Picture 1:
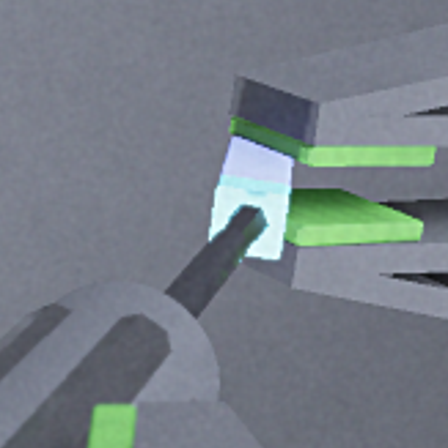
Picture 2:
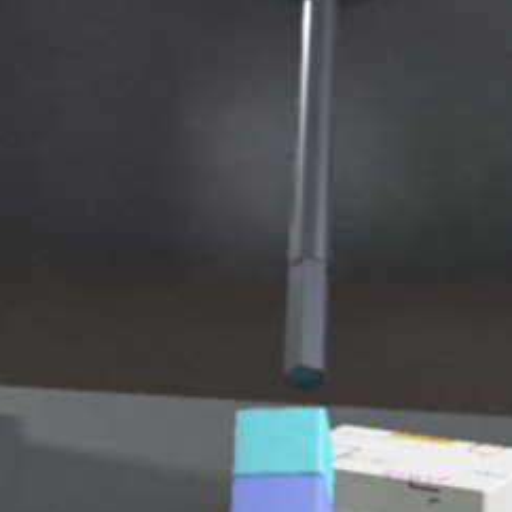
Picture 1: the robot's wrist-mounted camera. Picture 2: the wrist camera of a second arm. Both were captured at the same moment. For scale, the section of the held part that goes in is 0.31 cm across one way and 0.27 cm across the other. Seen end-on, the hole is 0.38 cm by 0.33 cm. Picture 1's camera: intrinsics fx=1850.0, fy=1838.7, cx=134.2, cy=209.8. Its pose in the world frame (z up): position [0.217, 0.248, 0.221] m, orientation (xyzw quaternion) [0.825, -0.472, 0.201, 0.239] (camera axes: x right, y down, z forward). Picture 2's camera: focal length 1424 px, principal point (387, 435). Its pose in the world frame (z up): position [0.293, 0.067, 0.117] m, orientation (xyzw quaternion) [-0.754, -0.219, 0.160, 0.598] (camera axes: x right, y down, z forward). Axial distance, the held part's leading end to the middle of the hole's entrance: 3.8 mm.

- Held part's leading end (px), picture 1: (251, 219)
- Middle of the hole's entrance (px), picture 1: (248, 222)
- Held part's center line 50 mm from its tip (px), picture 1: (106, 395)
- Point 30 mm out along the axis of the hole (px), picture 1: (230, 315)
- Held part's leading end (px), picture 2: (304, 380)
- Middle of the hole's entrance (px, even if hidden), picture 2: (286, 430)
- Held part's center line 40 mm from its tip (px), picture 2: (319, 3)
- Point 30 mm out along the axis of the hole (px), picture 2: (298, 87)
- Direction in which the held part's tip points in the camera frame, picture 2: [0.00, 0.83, -0.56]
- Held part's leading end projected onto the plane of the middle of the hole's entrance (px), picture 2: (303, 428)
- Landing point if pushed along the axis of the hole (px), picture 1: (252, 210)
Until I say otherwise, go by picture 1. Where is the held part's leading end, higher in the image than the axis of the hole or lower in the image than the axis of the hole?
Higher
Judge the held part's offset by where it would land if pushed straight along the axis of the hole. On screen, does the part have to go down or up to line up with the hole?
Down
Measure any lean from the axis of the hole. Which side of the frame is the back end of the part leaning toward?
Left
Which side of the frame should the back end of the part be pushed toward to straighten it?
Right
